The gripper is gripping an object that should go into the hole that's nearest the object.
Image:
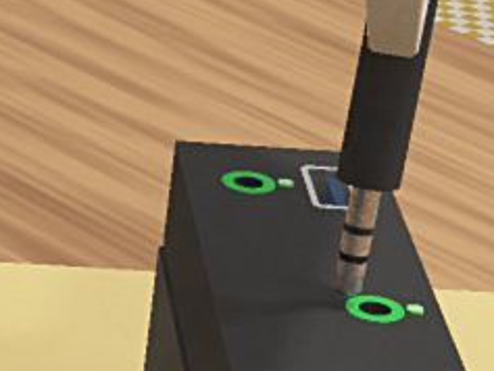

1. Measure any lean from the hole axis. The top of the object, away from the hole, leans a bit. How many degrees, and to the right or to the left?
2° to the right
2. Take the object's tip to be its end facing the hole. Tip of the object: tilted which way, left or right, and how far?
2° to the left
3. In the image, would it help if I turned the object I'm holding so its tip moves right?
Yes
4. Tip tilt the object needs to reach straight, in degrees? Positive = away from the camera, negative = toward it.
+6°
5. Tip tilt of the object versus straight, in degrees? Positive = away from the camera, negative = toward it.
-6°
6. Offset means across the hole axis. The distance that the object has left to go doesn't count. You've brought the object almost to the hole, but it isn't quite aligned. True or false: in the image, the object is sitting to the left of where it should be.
True
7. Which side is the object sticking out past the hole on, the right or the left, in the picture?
left
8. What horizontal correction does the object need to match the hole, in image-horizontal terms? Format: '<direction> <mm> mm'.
right 3.7 mm
